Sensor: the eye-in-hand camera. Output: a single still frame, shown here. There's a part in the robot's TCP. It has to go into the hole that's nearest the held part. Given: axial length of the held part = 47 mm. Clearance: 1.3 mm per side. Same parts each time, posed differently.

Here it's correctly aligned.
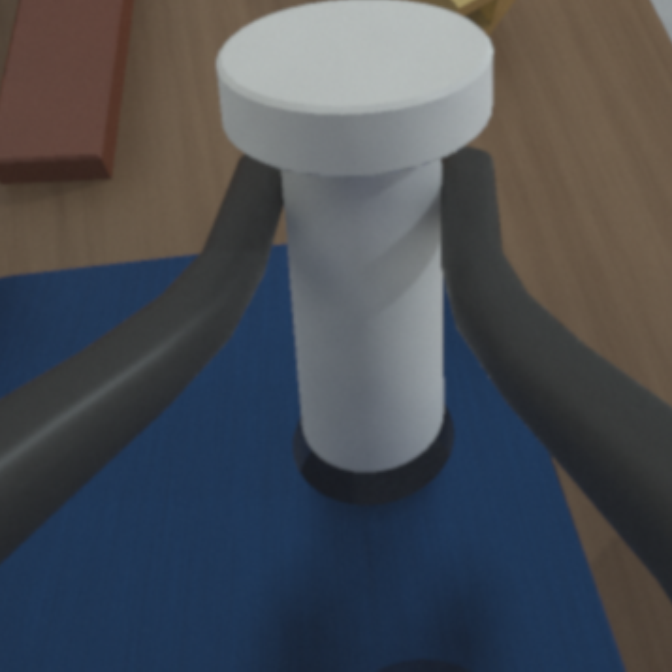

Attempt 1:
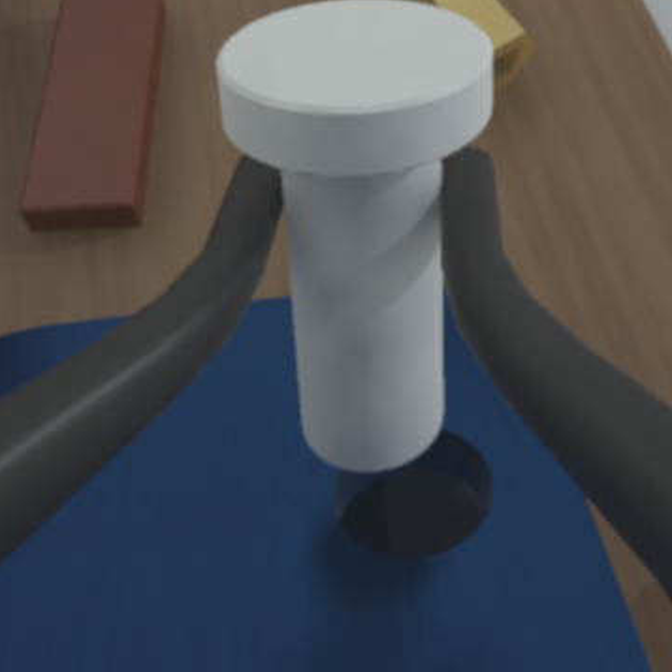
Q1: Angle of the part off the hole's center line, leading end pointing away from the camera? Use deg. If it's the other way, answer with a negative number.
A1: 2
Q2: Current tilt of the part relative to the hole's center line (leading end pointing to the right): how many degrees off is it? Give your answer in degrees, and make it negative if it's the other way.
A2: 0
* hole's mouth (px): (414, 486)
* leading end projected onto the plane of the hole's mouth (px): (375, 481)

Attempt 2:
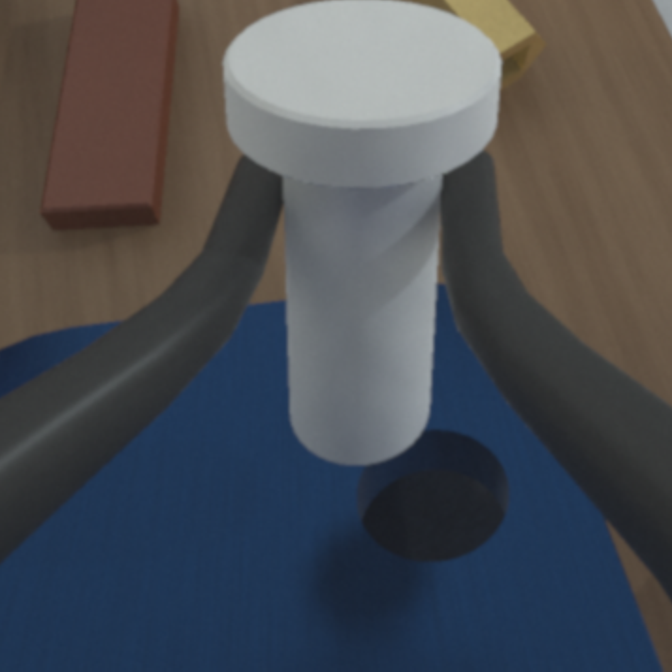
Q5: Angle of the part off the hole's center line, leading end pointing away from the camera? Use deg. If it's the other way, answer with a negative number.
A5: 3
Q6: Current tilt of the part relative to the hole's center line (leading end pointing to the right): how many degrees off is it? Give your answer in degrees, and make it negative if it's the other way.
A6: -3
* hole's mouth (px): (433, 490)
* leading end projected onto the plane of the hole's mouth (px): (364, 492)

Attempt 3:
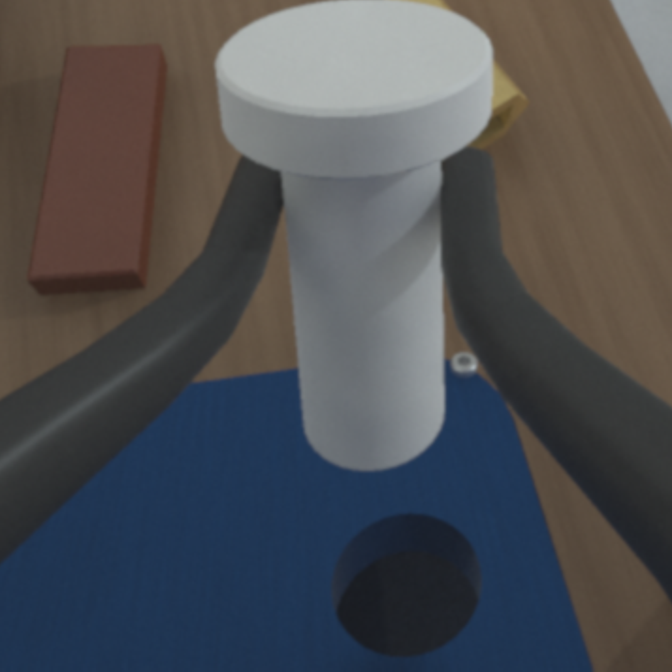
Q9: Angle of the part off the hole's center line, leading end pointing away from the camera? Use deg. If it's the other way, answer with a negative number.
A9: 1
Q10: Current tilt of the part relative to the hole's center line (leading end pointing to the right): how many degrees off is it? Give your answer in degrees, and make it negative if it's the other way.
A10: 0
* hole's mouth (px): (406, 579)
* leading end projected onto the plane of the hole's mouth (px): (381, 573)

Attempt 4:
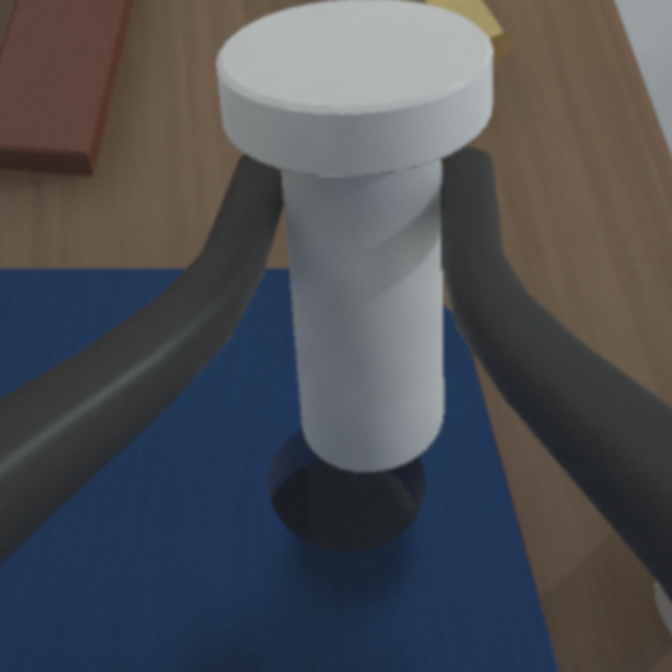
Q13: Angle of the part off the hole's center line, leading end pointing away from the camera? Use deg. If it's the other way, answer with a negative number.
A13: 0
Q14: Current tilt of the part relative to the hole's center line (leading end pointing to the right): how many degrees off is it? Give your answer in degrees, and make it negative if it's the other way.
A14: 8
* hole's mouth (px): (348, 478)
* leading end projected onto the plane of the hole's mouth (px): (364, 480)

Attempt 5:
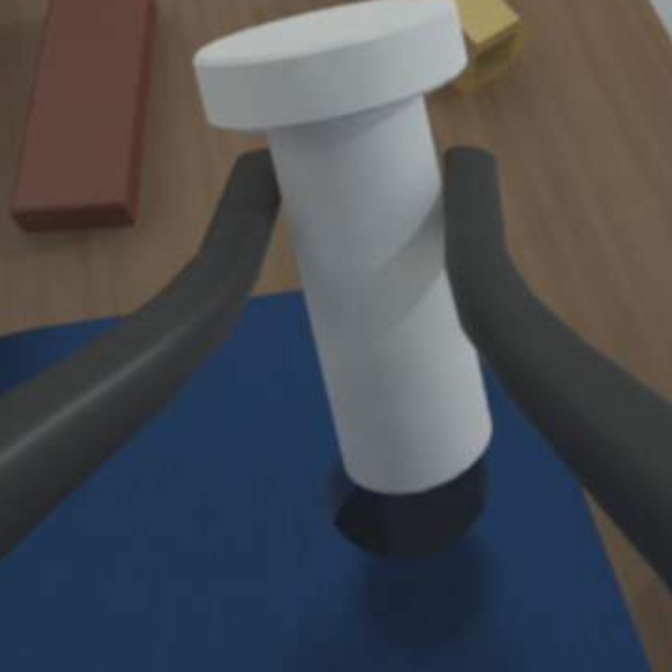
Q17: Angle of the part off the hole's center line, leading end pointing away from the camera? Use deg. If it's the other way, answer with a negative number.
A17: -12
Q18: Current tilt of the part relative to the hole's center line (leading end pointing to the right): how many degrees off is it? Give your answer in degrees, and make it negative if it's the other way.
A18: 8
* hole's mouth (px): (407, 483)
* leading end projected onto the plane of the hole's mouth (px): (423, 514)

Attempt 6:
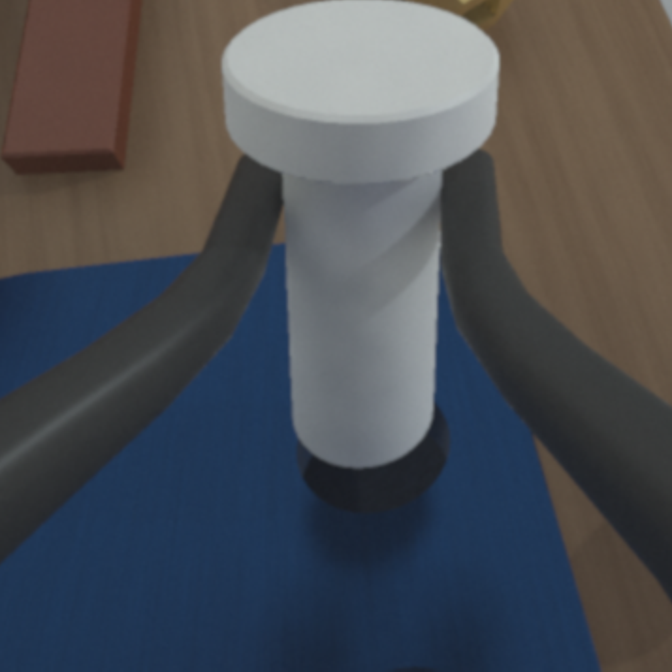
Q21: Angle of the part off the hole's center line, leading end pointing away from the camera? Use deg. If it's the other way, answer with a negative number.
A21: -2
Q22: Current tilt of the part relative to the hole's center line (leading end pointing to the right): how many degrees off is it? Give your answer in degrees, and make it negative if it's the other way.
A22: -3
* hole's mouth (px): (373, 441)
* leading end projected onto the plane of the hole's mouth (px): (366, 459)
